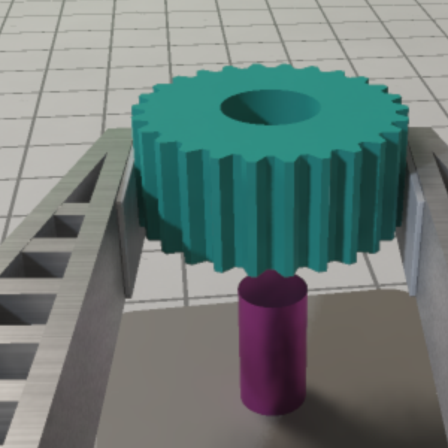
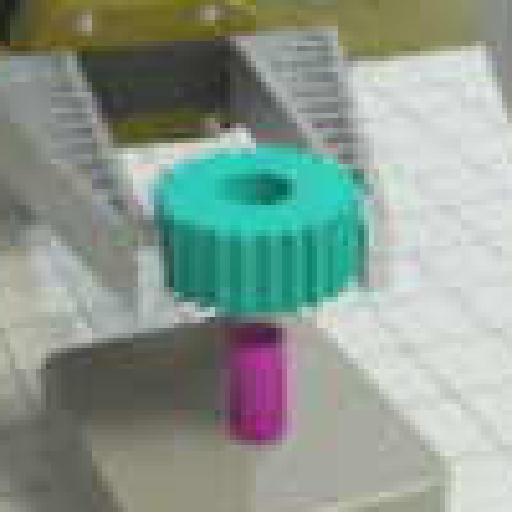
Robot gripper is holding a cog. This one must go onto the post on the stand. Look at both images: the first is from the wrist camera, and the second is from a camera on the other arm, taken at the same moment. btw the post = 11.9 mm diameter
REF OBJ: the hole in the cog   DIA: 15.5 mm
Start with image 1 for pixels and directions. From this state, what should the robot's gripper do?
It's lined up and straight, so guide it straight on.
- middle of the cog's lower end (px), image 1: (270, 210)
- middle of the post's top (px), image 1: (272, 288)
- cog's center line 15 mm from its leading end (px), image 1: (270, 123)
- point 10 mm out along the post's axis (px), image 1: (272, 236)
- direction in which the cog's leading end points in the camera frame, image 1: [-0.01, 0.89, 0.46]
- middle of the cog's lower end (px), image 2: (256, 266)
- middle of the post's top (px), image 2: (256, 334)
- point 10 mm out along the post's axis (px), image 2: (256, 291)
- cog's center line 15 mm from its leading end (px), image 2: (256, 200)
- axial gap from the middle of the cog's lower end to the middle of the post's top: 0.015 m
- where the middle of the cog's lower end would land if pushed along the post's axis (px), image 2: (257, 332)
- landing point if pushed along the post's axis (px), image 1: (271, 290)
